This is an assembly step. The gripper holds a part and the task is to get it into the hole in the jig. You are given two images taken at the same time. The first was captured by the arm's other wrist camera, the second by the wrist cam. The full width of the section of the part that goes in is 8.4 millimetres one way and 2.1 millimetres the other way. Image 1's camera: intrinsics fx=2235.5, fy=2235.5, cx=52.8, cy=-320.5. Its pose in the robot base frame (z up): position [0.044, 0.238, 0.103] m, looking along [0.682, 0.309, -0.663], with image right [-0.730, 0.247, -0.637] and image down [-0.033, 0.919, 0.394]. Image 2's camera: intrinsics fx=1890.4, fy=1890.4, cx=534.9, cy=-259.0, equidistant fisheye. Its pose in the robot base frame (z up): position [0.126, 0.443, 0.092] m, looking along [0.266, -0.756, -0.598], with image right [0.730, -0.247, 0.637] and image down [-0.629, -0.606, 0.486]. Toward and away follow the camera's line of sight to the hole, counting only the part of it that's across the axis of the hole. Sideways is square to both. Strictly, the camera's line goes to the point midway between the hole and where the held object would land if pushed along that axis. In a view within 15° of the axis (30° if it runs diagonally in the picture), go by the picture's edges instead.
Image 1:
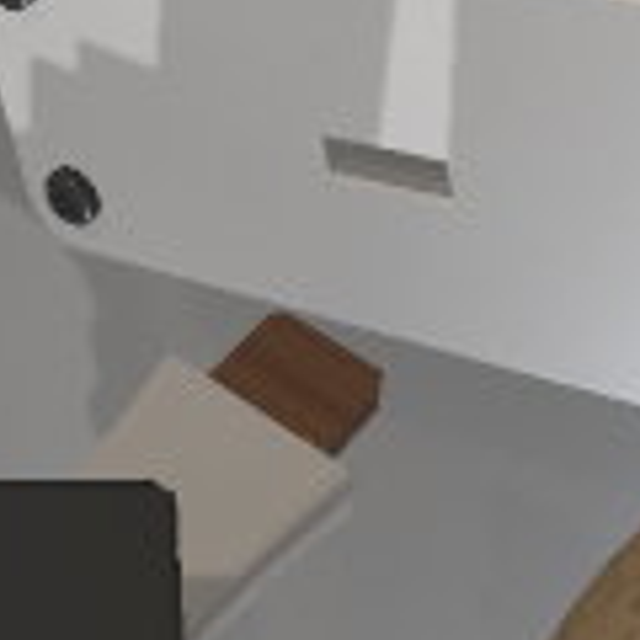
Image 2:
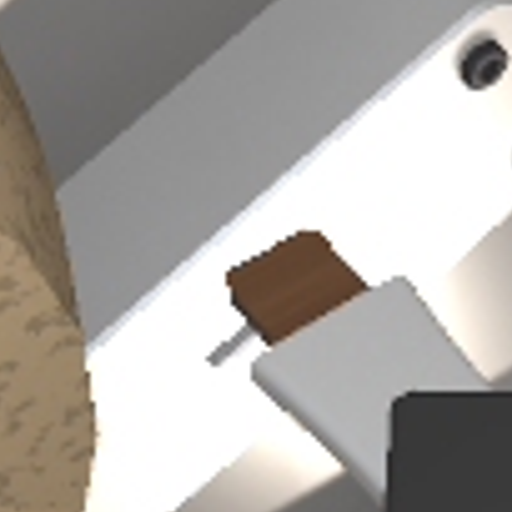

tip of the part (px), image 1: (332, 350)
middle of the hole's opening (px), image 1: (382, 170)
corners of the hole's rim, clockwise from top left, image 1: (317, 138), (441, 164), (450, 202), (326, 174)
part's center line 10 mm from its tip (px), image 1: (237, 452)
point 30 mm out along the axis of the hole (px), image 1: (62, 490)
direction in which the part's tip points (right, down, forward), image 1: [0.64, -0.39, 0.66]
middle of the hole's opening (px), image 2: (256, 326)
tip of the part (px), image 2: (265, 256)
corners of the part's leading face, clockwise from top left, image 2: (224, 271), (304, 226), (305, 241), (226, 285)
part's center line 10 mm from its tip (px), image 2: (344, 345)
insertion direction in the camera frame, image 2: [-0.64, -0.49, 0.60]
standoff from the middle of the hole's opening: 3 mm
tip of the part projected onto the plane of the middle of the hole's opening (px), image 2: (242, 229)
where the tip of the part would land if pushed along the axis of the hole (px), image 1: (360, 321)
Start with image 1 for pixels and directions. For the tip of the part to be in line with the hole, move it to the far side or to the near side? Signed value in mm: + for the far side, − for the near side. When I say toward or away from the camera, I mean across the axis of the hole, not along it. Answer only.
-12
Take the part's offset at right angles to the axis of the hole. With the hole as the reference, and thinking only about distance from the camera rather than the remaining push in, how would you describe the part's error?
Further from the camera than the target
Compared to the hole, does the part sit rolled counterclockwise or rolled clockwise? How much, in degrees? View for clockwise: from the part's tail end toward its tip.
clockwise, 22°
